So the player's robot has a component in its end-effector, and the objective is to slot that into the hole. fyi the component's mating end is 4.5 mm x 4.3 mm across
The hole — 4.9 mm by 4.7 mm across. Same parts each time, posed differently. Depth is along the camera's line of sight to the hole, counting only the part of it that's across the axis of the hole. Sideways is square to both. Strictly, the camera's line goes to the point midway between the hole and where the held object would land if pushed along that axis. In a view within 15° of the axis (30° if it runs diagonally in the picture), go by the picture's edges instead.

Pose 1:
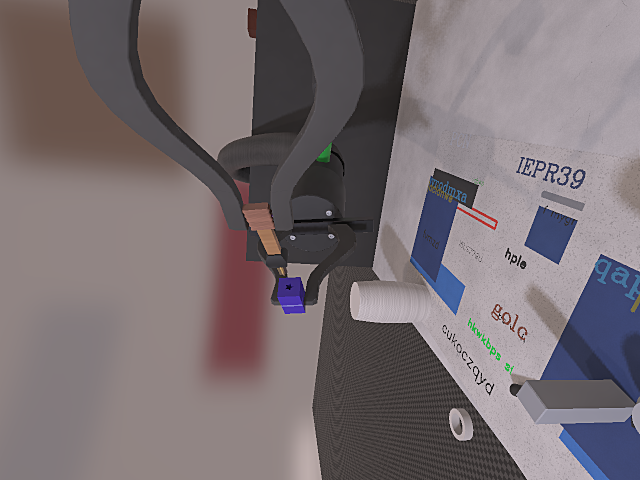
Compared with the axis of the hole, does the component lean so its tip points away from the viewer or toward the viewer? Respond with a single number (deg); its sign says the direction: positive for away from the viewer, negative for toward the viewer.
3
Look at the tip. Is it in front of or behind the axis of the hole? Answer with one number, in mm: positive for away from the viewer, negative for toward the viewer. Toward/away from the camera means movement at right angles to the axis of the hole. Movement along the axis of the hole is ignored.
0.0
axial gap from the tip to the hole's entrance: 15.6 mm

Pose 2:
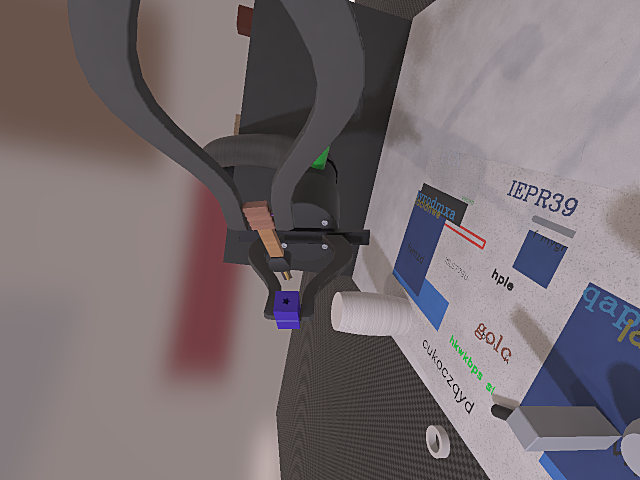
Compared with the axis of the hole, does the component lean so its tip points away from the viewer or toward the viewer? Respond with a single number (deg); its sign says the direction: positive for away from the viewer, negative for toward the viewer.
-3
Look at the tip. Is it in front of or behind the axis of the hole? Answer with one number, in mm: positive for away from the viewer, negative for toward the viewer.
7.8
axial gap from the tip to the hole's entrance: 10.3 mm

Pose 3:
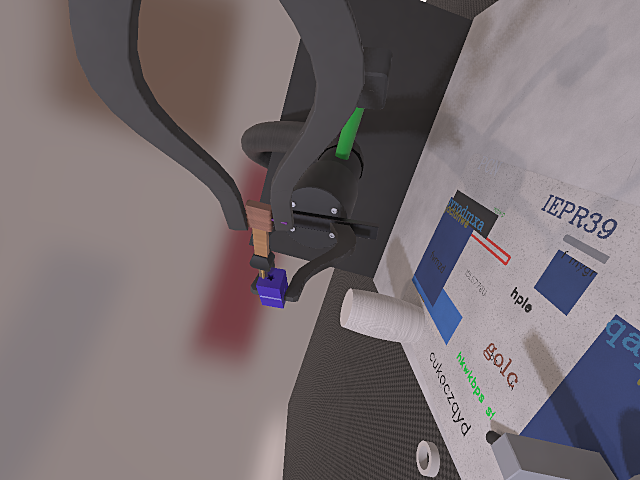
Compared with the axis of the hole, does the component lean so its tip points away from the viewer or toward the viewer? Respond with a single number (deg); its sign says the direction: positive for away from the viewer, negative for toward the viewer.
3
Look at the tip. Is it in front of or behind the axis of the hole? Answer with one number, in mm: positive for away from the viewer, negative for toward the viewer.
1.9
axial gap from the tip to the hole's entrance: 0.4 mm

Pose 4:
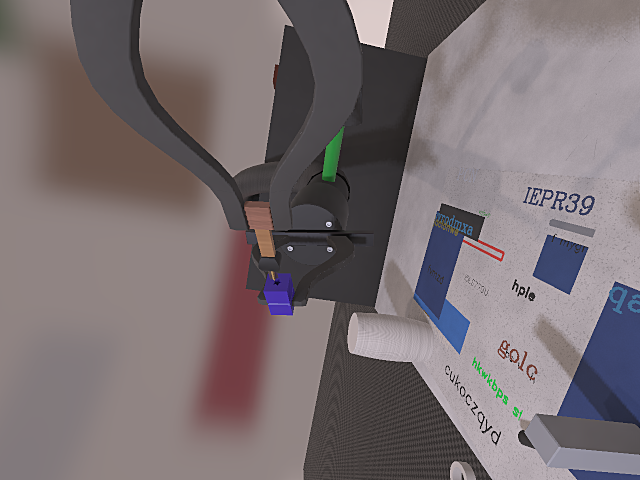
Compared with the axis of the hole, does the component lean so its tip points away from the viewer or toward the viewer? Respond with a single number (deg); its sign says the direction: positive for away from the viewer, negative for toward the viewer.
9
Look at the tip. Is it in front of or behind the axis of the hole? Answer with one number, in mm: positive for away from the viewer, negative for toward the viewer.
0.5
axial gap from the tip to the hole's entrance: 3.8 mm

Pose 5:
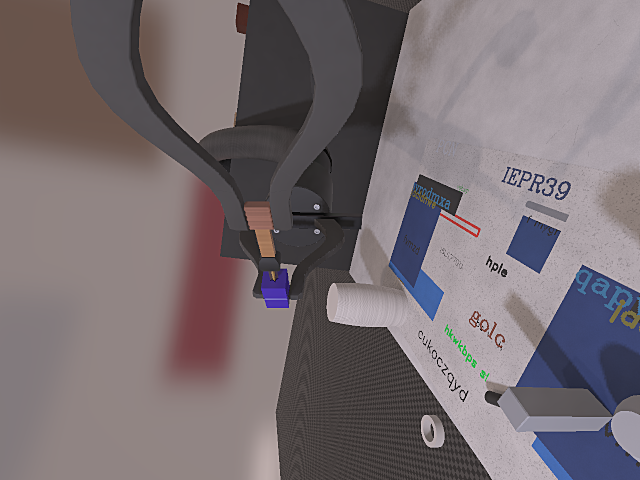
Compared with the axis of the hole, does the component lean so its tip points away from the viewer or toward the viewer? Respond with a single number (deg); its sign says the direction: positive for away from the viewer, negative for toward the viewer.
0
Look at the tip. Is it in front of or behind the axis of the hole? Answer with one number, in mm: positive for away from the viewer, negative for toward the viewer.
0.0
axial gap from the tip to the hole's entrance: 0.8 mm

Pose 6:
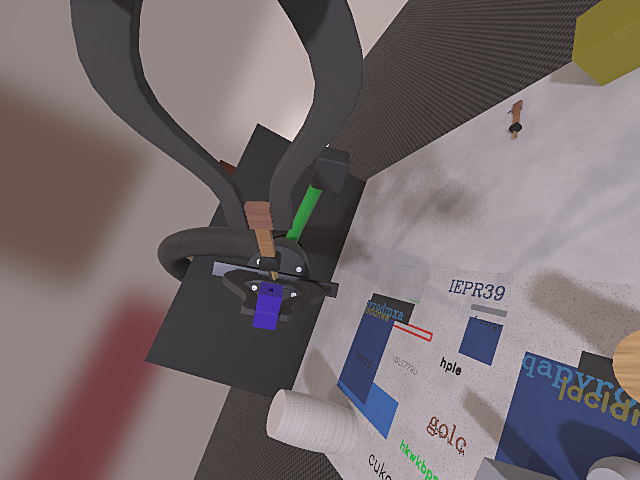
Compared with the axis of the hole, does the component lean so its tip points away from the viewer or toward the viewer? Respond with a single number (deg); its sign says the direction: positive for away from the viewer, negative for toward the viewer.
28
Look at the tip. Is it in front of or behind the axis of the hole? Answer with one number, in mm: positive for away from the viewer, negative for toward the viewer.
-2.4
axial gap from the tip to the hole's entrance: 9.4 mm

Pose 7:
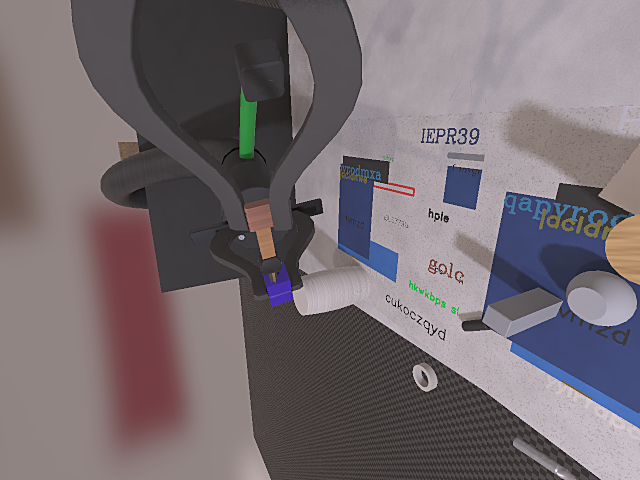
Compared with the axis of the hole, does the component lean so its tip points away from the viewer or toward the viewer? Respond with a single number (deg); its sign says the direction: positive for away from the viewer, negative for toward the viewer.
-2
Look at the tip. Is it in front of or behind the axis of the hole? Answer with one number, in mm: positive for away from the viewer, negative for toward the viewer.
-3.5
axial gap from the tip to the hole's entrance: 0.2 mm
